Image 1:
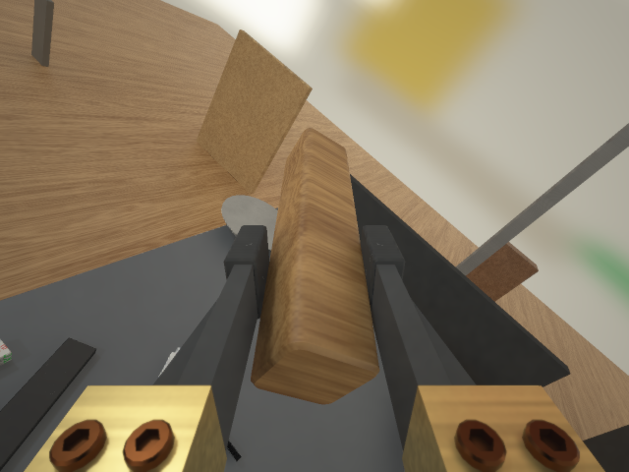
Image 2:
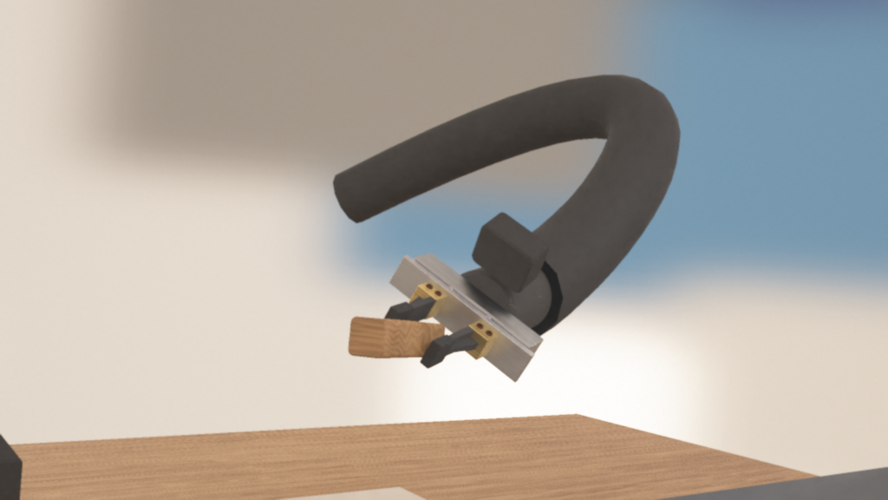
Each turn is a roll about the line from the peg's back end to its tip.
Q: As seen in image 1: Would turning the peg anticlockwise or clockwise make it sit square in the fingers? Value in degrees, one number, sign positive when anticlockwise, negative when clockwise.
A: +32
